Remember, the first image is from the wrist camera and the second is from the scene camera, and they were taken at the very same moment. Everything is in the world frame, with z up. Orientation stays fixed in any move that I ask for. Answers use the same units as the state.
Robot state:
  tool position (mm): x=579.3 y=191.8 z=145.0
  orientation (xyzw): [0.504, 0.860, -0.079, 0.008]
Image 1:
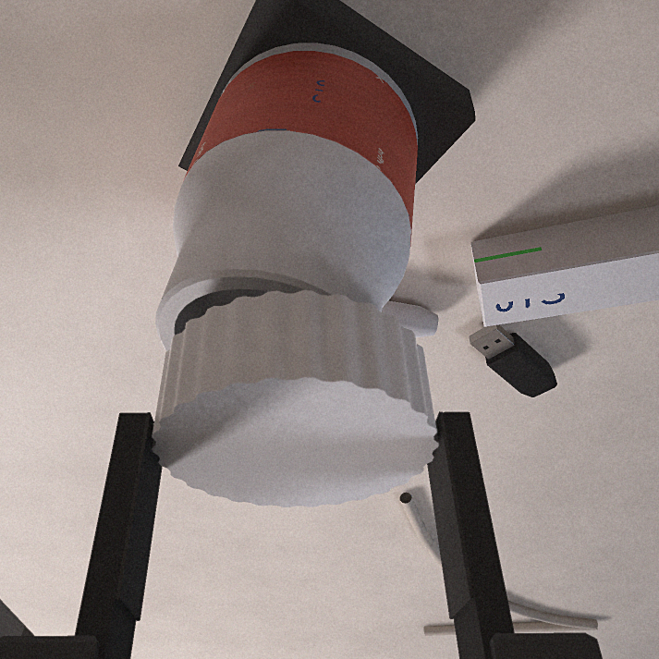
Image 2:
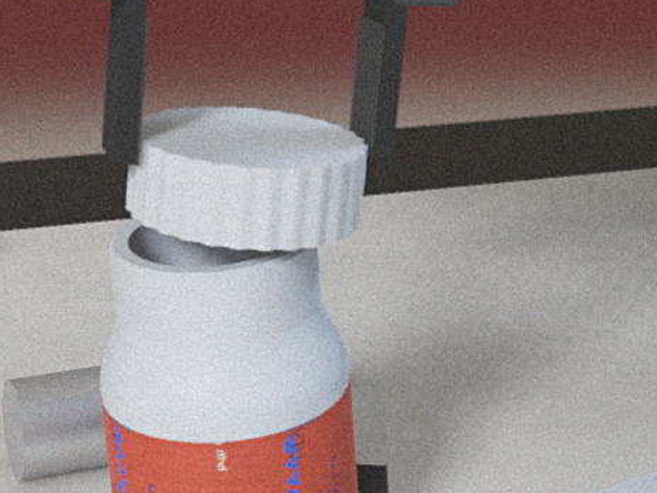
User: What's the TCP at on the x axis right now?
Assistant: 579.3 mm

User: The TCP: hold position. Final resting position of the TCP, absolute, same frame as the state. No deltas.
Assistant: x=579.3 y=191.8 z=145.0
